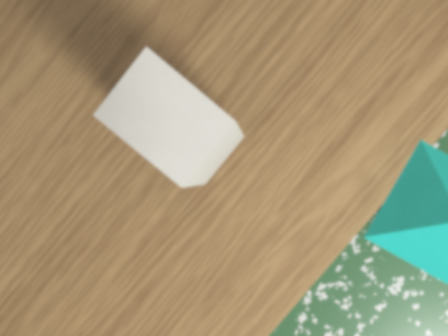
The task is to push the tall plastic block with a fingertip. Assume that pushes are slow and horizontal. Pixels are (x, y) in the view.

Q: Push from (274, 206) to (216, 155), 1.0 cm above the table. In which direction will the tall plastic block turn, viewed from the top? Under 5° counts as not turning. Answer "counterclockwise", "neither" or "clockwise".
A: neither
